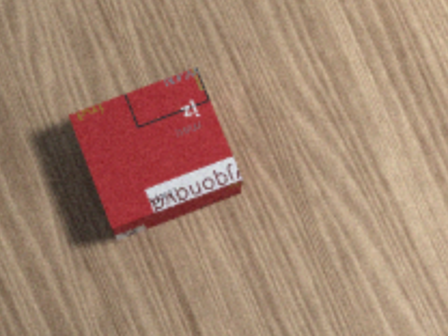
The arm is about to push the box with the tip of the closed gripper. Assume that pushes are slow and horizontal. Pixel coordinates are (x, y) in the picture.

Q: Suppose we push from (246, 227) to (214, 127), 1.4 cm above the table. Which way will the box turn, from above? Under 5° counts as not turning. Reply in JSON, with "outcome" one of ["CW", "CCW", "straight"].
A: {"outcome": "CCW"}
